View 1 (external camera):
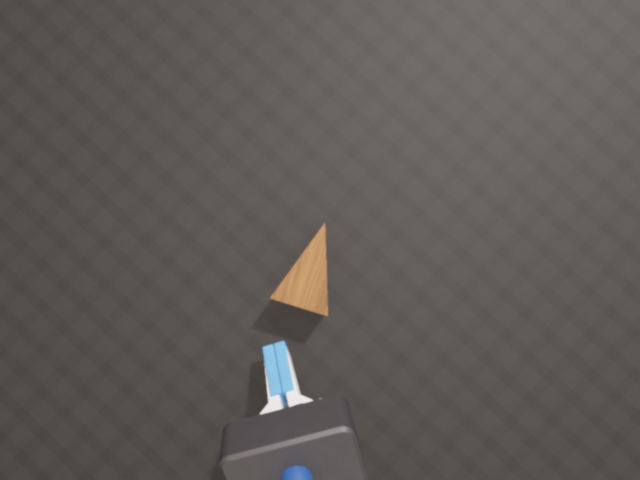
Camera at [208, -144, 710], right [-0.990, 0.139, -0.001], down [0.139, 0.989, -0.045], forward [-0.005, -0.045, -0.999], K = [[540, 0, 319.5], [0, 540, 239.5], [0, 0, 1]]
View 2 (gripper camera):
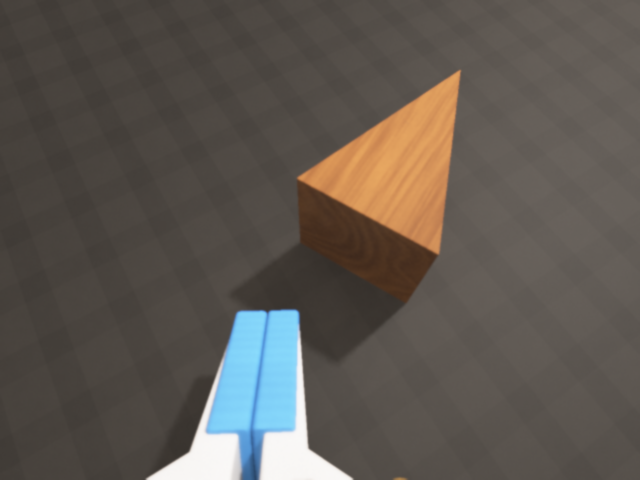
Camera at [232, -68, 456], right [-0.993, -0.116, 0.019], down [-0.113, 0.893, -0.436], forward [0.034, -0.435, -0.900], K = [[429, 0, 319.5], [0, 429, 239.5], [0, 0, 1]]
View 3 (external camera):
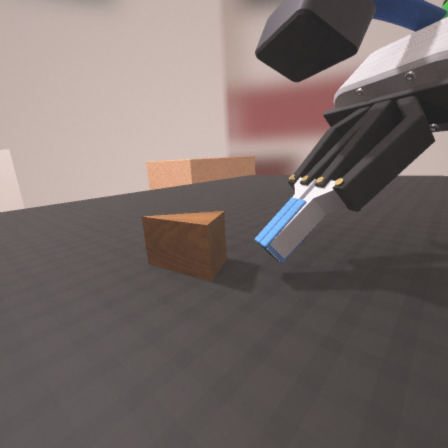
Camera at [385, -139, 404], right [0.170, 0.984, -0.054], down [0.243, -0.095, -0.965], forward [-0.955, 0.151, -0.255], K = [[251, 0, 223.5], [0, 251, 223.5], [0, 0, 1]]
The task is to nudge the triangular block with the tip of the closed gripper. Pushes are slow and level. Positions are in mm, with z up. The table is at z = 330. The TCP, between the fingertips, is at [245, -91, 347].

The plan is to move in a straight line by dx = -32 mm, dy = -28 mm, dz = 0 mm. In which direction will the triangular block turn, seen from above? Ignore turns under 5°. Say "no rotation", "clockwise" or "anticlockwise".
anticlockwise

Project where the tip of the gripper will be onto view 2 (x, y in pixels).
[401, 254]

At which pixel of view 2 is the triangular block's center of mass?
[389, 198]

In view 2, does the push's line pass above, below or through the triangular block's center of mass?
Below it

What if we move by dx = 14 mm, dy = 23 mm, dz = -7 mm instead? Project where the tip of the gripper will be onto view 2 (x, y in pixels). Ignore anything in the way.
[201, 435]

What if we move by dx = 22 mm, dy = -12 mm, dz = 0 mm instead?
[196, 285]

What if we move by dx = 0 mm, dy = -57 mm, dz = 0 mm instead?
[300, 158]
